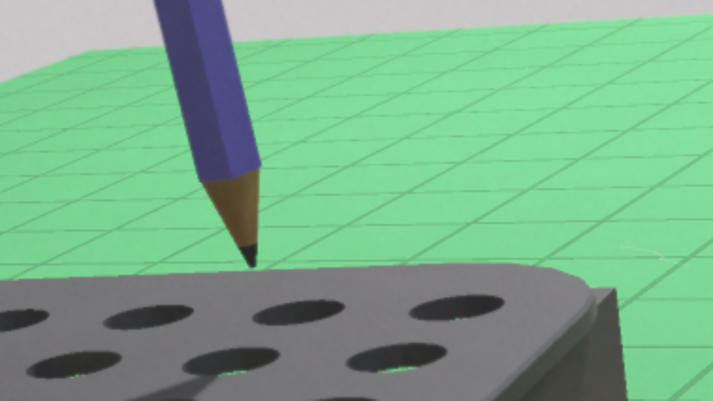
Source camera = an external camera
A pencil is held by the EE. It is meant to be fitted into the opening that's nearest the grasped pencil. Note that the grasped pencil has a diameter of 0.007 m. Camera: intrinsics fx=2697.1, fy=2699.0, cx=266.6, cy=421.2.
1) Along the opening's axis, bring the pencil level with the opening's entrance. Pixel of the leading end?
(264, 347)

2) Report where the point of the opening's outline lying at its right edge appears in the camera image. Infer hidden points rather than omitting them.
(280, 353)

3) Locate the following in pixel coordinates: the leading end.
(253, 266)

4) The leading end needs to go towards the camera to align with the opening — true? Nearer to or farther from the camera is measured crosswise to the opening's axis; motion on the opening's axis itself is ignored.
Yes

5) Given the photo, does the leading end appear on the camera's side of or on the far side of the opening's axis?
Far side

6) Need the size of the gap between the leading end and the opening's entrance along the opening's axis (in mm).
8 mm

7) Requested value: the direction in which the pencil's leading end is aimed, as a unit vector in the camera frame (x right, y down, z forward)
[0.23, 0.92, 0.32]

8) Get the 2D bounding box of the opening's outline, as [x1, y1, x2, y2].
[181, 346, 280, 375]

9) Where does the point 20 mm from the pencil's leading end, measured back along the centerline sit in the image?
(203, 65)

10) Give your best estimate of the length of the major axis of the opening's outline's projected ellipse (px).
100 px

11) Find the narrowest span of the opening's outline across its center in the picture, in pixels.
25 px

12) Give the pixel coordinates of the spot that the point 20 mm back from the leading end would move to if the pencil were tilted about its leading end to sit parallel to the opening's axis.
(223, 59)

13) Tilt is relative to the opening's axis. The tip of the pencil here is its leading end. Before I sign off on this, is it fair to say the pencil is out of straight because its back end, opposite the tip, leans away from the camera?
No

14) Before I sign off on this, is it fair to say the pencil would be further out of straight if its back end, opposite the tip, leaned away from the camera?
No

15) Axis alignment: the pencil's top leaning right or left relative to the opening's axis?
Left

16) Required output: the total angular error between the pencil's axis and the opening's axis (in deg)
6°
